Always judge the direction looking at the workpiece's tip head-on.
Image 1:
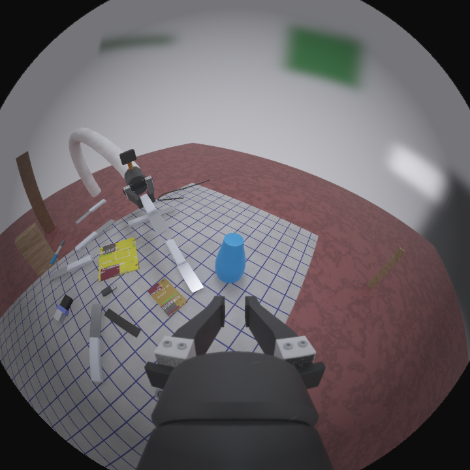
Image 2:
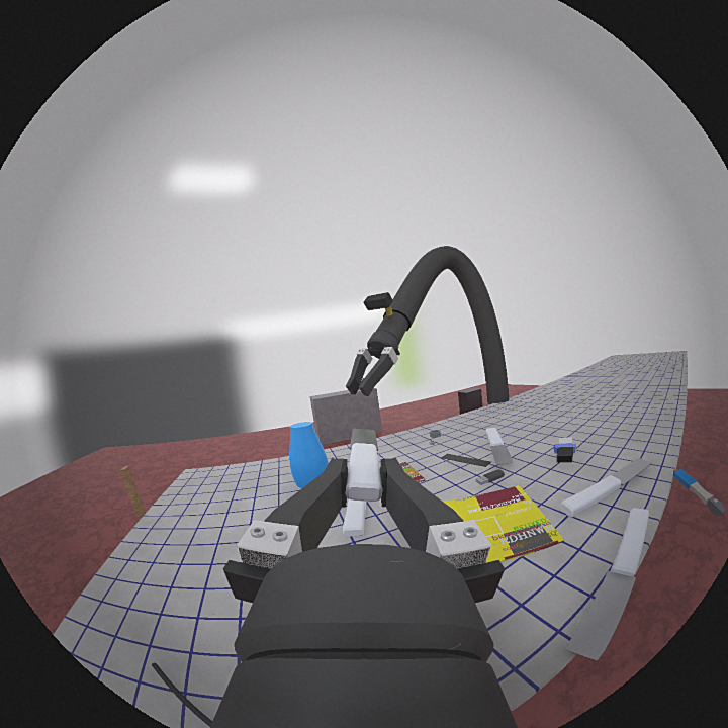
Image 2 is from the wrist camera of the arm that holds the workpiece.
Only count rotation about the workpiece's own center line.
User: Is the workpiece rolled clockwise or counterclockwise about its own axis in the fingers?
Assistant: counterclockwise
